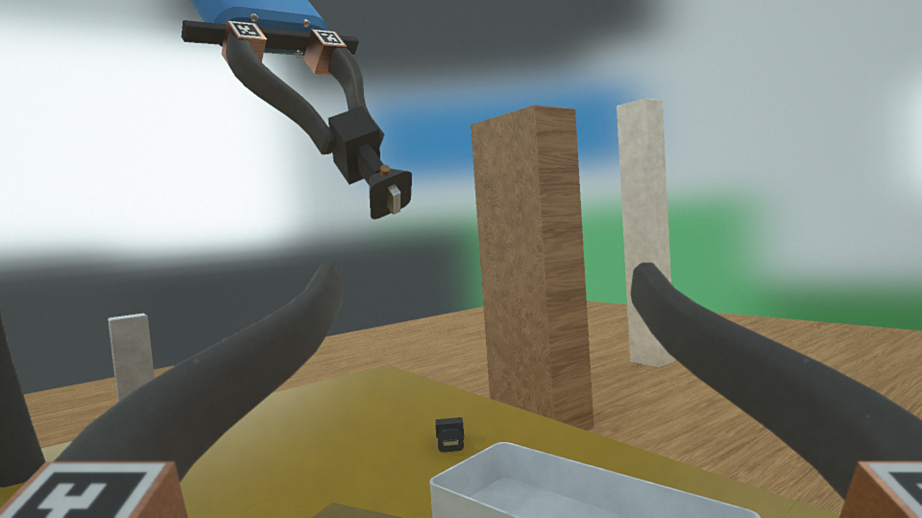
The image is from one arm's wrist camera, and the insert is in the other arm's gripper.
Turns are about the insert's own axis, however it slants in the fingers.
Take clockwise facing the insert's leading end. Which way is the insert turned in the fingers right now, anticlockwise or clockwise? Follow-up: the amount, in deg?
22° anticlockwise
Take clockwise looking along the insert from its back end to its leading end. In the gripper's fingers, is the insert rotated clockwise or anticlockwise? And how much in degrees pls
22° clockwise
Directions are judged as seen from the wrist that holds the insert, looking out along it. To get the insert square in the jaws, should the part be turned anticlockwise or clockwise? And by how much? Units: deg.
22° anticlockwise
